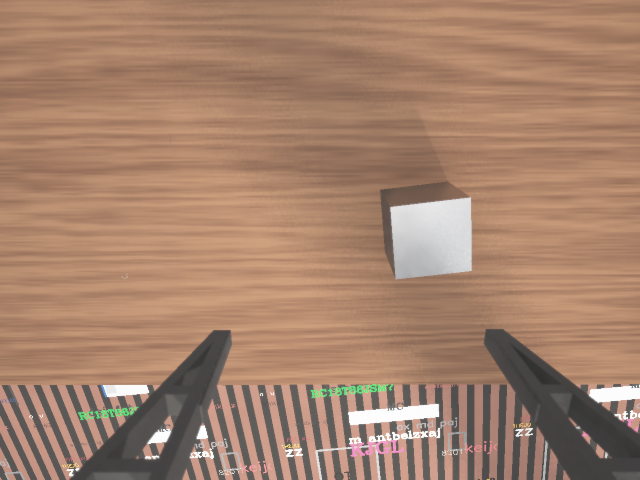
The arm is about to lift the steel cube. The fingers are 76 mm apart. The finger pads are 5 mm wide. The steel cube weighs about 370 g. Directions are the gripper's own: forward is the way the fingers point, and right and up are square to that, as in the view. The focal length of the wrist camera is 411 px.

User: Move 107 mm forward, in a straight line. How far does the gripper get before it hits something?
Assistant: About 75 mm

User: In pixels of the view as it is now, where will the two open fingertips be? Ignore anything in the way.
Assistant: (272, 228) and (411, 227)

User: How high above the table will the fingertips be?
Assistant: 2 mm
